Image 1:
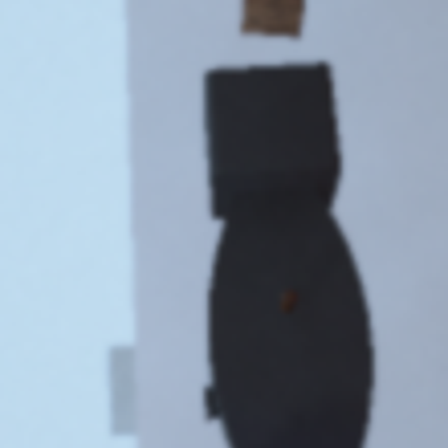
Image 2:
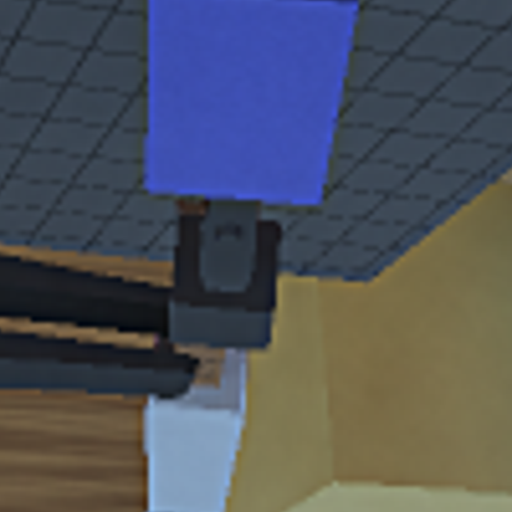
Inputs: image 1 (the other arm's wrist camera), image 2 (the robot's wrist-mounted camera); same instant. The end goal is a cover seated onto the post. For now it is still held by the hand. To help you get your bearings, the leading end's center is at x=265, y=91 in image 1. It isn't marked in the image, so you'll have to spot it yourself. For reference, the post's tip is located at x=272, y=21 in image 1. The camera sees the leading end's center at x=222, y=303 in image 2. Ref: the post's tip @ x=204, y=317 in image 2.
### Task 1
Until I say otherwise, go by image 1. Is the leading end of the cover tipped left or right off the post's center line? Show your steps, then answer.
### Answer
Leading end at x=265, y=91
30 mm back along its center line: x=291, y=380
If it were straight, that would be at x=243, y=380
The difference has a component of 47.9 px right
At about 10.66 px/mm, that's 47.9 / 10.66 = 4.5 mm
Its back end leans asin(4.5 / 30) = 9° that way, so its leading end points left
Final answer: Left

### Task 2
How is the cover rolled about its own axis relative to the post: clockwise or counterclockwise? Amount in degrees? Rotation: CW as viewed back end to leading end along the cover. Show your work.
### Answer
Across its leading end, its midline runs from x=203, y=95 to x=326, y=87
Matched to the post, that would run from x=203, y=95 to x=326, y=87
So it's rolled about 0°
Final answer: 0 deg

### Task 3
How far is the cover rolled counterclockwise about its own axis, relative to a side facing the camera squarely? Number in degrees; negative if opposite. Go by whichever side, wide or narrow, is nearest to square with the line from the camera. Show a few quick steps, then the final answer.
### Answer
Across its leading end, its midline runs from x=203, y=95 to x=326, y=87
Square to the camera, that would run from x=203, y=97 to x=326, y=85
So it's rolled about 5° clockwise
Final answer: -5
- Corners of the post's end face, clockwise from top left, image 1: x=242, y=4, x=305, y=9, x=300, y=38, x=240, y=34
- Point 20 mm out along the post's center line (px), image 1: x=258, y=205
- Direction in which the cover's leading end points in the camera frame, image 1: [-0.07, -0.94, 0.34]
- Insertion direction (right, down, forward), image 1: [0.08, -0.94, 0.33]
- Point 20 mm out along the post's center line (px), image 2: x=209, y=267
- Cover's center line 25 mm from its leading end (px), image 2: x=231, y=204
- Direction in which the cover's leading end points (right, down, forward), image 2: [-0.01, 0.46, 0.89]
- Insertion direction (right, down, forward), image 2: [0.00, 0.32, 0.95]
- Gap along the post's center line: 6.9 mm
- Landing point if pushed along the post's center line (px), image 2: x=220, y=319
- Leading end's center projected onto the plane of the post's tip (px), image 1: x=269, y=31
